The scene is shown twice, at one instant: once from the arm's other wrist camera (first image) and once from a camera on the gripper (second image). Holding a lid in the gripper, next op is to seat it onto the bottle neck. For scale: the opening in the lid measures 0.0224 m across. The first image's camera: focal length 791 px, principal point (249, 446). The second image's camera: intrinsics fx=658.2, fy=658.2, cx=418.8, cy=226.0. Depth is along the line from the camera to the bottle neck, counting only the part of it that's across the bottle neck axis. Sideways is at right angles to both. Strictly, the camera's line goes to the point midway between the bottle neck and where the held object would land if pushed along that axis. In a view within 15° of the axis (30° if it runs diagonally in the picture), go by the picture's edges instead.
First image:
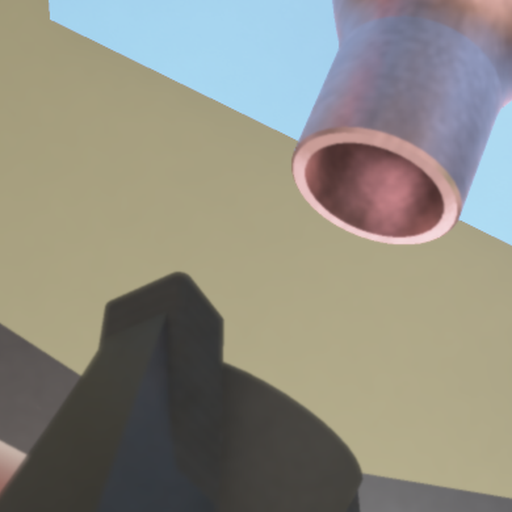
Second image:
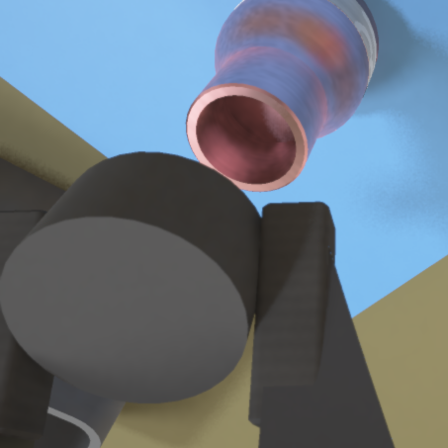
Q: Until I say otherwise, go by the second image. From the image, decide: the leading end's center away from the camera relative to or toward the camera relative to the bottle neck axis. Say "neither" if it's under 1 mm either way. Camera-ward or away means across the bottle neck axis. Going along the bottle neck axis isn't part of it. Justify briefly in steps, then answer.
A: The second image: leading end at (168, 242), bottle neck at (246, 141)
The first image: leading end at (258, 423), bottle neck at (372, 193)
Let g be the gap along the axis, d the offset away from the second image's camera, and s the offset to the right in the second image
s ≈ -1.6 mm
In the second image it looks 16.3 mm out along the axis: 0.59 g + 0.81 d + 0.01 s = 16.3
In the first image it looks 26.8 mm out along the axis: 0.84 g - 0.02 d - 0.54 s = 26.8
Solving: g = 30.8 mm, d = -2.3 mm
So: Toward

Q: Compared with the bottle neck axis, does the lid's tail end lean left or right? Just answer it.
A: Right

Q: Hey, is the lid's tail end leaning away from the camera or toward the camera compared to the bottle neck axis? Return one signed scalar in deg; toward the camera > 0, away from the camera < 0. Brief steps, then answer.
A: If it were straight, the lid would be seen about 46° from end-on
It's seen about 38° from end-on
Its tail end leans 46 - 38 = 8° toward the camera, so its leading end points away from the camera
So: 8
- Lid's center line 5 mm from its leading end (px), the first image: (235, 461)
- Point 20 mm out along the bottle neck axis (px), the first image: (313, 341)
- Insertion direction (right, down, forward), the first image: [0.37, -0.90, 0.23]
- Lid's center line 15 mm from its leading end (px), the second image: (127, 317)
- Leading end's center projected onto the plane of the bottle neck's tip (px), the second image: (243, 127)
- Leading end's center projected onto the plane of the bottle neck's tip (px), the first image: (353, 194)
